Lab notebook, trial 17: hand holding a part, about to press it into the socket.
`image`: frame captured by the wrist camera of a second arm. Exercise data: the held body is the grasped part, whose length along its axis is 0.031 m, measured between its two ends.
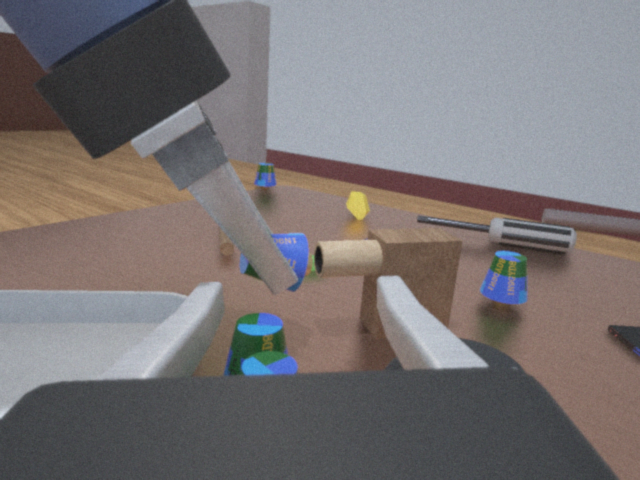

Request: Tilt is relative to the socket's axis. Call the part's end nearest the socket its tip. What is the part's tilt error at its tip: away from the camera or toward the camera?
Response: The tip is off by 7° away from the camera.
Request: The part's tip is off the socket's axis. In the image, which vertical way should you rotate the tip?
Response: Up
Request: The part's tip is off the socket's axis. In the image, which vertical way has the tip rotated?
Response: Down
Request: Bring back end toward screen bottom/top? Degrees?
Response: Toward screen bottom, 11°
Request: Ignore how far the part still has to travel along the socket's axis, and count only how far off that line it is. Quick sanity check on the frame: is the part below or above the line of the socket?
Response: Below
